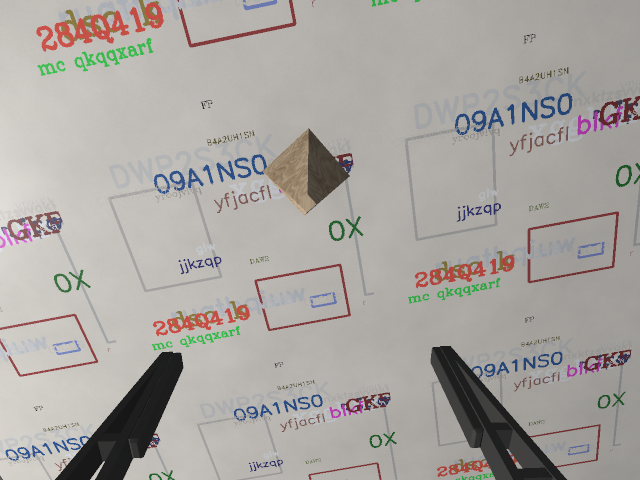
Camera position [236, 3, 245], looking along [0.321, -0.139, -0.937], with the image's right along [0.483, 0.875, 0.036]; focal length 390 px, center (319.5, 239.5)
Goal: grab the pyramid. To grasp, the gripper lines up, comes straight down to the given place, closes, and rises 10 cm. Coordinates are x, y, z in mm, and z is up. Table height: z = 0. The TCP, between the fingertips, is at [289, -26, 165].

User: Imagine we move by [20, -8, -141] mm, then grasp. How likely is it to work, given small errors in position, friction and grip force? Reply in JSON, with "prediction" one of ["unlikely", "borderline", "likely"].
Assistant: {"prediction": "unlikely"}

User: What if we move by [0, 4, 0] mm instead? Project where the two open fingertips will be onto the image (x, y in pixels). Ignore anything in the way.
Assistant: [196, 352] and [445, 347]

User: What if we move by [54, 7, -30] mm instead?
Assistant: [314, 406] and [482, 402]

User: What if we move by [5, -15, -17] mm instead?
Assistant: [170, 355] and [375, 351]
